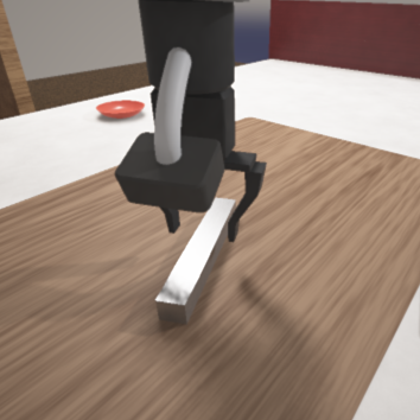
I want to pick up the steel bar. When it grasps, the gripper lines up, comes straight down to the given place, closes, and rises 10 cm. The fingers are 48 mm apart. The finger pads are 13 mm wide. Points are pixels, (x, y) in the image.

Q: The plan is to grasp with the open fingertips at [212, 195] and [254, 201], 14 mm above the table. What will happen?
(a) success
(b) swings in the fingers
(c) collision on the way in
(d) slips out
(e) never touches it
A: e
